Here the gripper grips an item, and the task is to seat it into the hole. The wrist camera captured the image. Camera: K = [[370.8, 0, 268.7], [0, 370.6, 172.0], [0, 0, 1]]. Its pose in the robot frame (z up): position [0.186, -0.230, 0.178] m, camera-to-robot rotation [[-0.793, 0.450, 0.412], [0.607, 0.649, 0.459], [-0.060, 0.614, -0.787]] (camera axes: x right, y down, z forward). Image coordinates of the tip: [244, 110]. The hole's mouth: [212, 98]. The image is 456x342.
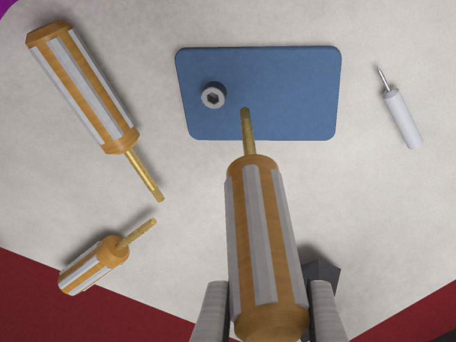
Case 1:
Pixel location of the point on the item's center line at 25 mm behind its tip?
[248, 143]
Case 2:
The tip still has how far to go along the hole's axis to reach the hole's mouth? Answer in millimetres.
6.9 mm
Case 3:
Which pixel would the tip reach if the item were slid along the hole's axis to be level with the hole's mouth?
[246, 104]
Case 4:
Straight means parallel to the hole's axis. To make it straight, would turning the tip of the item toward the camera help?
No
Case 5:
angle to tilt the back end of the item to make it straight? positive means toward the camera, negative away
+2°
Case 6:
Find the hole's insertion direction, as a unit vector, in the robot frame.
[0.00, 0.00, -1.00]
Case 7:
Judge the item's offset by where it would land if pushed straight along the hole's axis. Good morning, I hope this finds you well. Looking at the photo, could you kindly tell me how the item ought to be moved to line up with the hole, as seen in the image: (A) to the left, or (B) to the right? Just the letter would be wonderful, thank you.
A
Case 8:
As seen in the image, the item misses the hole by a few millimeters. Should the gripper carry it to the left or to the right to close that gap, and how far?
To the left, 16.5 mm
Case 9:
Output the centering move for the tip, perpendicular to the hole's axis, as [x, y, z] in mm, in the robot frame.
[11.6, -12.1, 0.0]
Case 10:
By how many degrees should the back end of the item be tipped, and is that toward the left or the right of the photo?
12°, toward the left.
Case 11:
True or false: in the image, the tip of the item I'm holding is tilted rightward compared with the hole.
False
